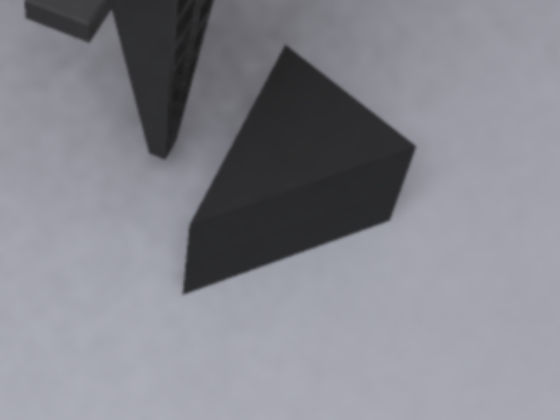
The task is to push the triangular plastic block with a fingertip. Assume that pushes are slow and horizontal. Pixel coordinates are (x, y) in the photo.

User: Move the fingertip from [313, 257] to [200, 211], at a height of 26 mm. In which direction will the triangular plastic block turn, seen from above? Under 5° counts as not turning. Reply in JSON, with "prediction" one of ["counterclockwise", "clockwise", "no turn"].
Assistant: {"prediction": "clockwise"}
